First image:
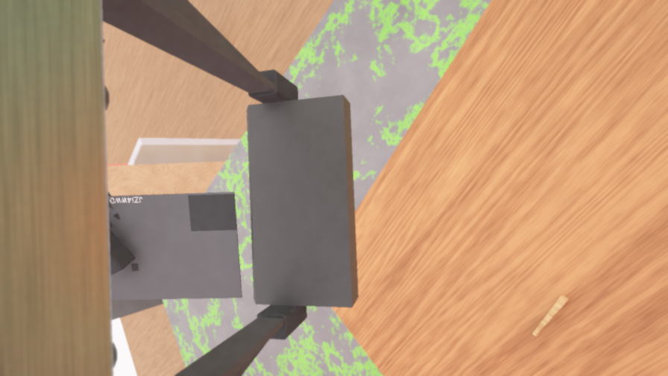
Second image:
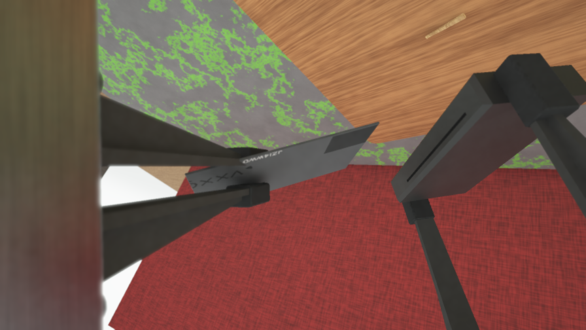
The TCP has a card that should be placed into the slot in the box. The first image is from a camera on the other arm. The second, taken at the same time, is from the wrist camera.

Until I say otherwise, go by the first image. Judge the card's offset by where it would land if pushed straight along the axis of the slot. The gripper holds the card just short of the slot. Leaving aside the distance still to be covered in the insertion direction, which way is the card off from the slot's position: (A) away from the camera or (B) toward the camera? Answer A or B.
A
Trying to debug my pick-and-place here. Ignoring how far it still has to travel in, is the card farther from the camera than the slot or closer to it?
Farther
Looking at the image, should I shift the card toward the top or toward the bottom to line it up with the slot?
Shift it toward the top of the image.
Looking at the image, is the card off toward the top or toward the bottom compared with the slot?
It's off toward the bottom of the image.
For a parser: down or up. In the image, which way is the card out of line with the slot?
down
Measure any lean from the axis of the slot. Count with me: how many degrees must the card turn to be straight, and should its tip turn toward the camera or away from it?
10 degrees, toward the camera.
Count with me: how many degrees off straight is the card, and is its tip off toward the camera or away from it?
10 degrees, away from the camera.
